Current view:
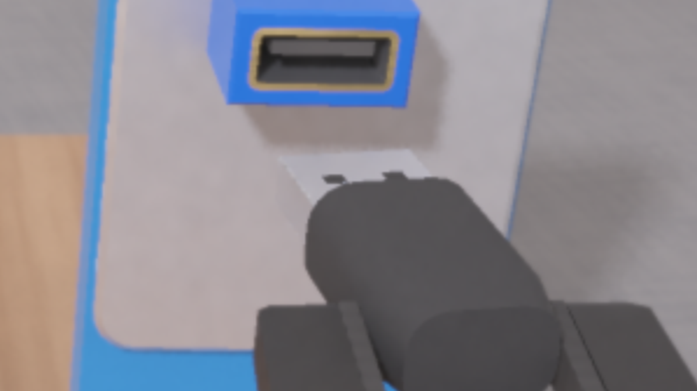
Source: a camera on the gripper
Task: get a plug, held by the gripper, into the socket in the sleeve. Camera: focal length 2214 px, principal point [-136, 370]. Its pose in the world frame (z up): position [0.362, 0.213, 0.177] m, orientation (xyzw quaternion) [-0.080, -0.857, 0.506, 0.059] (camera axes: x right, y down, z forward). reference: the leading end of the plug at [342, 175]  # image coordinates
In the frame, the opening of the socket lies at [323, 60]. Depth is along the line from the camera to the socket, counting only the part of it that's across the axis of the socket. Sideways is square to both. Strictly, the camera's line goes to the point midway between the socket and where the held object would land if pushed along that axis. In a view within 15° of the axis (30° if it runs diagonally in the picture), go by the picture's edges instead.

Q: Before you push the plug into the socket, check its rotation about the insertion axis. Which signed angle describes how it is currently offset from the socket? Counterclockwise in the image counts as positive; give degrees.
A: +2°
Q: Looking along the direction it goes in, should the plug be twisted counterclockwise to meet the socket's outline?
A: No.
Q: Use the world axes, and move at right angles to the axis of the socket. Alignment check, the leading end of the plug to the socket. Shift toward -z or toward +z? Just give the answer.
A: +z
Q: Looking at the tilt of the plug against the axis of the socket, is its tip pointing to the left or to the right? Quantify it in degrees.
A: left, 6 degrees
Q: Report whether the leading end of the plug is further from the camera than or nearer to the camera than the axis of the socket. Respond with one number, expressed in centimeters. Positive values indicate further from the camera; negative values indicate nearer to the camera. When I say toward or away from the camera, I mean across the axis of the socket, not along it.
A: +0.40
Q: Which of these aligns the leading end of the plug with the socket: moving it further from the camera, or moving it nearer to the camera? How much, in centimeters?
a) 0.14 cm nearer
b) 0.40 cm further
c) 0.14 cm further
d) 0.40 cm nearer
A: d
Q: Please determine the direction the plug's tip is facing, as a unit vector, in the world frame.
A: [-0.09, -1.00, -0.01]
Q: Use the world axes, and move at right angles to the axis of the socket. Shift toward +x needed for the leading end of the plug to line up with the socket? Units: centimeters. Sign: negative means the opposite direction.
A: -0.05
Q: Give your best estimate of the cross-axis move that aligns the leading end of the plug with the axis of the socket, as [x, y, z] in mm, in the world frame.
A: [-0.5, 0.1, 5.0]
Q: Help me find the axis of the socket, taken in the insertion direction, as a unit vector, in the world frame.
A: [-0.20, -0.98, 0.00]
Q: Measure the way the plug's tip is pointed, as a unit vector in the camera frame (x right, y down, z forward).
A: [-0.11, -0.48, 0.87]
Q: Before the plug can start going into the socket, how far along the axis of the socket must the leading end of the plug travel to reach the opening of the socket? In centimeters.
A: 1.54 cm
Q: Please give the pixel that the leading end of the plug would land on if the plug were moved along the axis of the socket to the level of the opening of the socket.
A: [311, 109]
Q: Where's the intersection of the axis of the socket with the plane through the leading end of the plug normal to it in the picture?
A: [355, 123]
